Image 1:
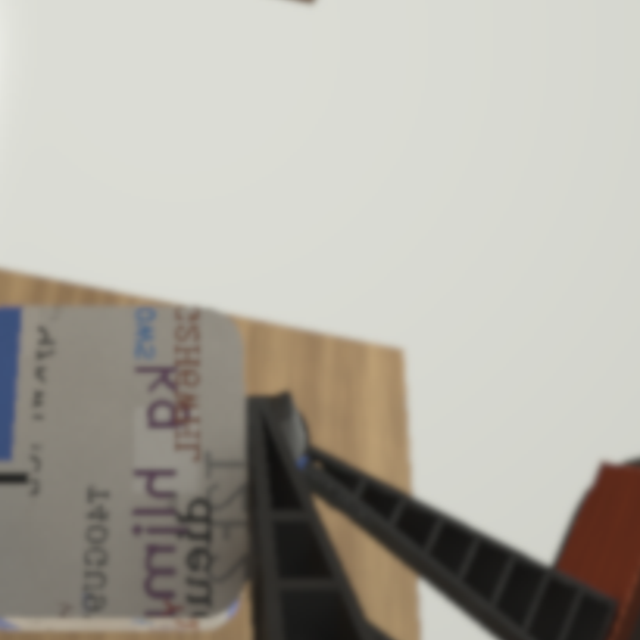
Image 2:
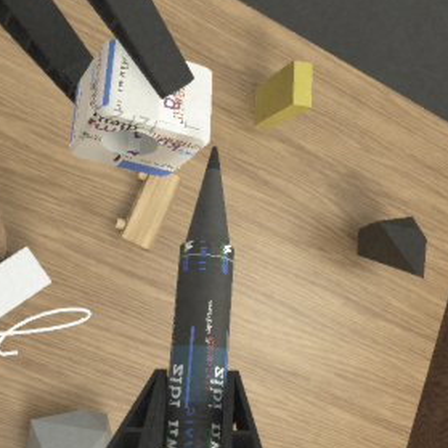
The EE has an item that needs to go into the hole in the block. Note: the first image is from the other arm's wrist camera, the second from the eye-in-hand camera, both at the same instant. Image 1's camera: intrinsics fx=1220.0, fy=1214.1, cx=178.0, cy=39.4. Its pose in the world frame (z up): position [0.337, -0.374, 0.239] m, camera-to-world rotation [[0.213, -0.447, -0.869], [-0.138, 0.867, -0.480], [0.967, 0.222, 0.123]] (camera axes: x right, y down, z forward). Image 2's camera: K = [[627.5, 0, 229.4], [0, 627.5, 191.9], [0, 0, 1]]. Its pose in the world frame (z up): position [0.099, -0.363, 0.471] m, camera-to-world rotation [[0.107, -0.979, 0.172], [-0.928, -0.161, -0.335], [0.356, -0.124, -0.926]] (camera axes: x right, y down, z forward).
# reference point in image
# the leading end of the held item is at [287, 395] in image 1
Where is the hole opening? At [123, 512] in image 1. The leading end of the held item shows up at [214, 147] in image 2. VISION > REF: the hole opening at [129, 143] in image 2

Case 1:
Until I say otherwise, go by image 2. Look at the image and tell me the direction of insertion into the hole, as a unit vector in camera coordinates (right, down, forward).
[0.02, -0.93, 0.38]
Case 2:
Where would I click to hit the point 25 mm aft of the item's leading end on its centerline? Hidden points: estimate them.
[209, 224]
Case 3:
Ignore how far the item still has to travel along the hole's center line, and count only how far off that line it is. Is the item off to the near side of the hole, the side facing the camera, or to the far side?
near
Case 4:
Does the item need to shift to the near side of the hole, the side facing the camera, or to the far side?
far
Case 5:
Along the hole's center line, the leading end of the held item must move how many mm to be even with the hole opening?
7.0 mm
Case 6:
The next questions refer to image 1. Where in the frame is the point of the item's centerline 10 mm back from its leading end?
[280, 409]
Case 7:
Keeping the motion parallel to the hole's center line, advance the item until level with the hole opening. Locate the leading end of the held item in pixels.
[290, 384]
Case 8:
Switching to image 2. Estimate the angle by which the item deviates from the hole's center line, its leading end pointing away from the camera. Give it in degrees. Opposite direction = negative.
-2
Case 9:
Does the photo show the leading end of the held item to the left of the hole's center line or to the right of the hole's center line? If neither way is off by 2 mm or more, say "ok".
right
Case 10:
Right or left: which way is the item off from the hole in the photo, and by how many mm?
Right, 27.0 mm
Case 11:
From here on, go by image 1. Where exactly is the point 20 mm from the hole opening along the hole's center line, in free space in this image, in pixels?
[130, 530]
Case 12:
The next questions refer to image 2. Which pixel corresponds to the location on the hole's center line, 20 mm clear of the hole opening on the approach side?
[124, 199]
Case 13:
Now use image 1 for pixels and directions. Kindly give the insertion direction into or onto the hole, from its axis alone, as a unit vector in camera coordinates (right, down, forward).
[-0.01, -0.49, -0.87]
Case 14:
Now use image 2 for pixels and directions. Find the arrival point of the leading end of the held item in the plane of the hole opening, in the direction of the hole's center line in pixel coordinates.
[215, 127]
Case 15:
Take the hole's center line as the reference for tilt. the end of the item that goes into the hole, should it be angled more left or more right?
left
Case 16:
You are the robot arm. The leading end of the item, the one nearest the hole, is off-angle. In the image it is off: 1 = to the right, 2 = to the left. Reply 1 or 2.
1
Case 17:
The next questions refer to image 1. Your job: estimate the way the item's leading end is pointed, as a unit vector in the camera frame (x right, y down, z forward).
[0.03, -0.50, -0.87]
